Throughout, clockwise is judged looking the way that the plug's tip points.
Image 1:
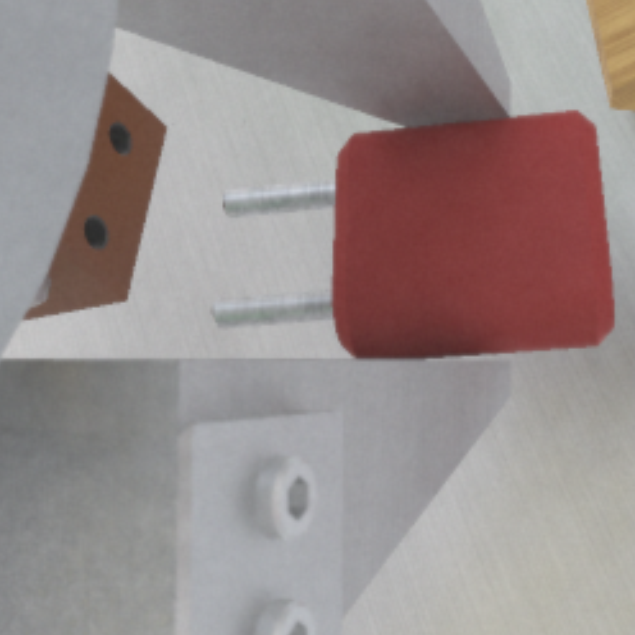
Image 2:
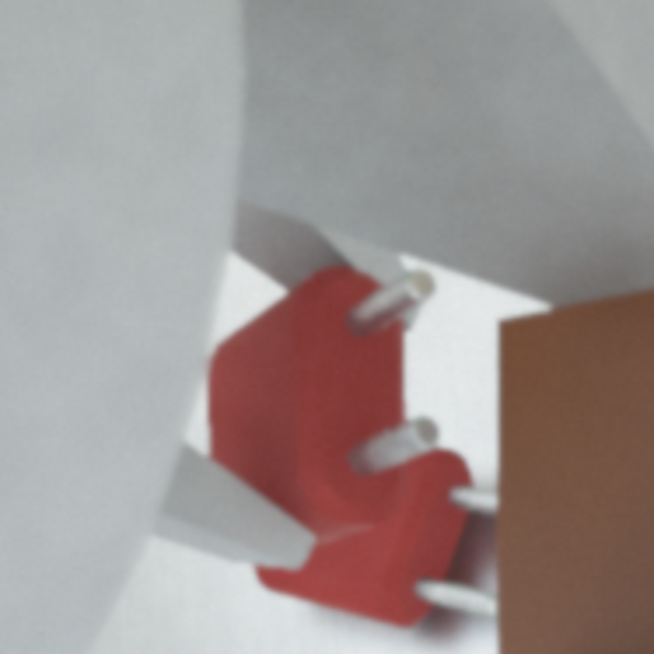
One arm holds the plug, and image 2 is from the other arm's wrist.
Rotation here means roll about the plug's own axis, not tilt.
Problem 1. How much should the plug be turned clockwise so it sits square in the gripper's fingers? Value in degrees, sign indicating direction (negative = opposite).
-24.7
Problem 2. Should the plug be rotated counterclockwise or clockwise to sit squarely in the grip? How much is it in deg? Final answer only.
24.7 deg counterclockwise
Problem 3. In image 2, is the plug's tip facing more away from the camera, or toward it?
toward
